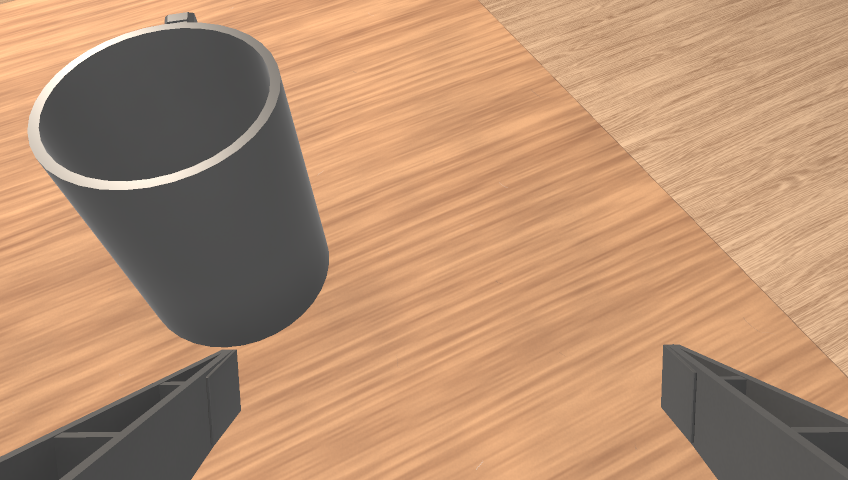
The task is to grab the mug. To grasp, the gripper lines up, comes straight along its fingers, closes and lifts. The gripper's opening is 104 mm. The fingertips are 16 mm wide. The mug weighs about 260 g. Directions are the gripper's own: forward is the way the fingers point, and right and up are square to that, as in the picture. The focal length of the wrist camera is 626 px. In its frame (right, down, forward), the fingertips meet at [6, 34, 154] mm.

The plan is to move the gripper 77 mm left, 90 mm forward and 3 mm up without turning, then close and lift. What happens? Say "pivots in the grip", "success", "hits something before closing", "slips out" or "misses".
slips out

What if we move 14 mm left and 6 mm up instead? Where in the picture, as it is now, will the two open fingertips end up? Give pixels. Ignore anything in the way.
[183, 358] and [605, 353]

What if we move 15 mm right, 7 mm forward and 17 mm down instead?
[306, 432] and [708, 429]

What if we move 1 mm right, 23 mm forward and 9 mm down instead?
[270, 378] and [635, 375]

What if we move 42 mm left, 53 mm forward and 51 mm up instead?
[152, 170] and [475, 163]

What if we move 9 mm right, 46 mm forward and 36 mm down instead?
[319, 431] and [637, 429]

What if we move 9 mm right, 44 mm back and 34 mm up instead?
[197, 282] and [817, 273]

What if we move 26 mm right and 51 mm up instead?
[332, 170] and [783, 160]
